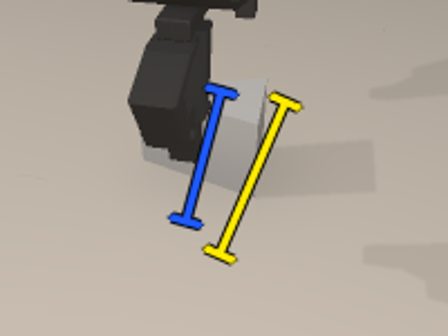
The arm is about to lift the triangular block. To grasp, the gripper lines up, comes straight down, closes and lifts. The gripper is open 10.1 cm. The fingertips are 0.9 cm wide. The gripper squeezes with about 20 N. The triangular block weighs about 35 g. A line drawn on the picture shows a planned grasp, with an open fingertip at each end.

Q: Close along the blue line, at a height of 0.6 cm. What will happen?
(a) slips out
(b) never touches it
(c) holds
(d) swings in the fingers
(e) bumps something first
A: c
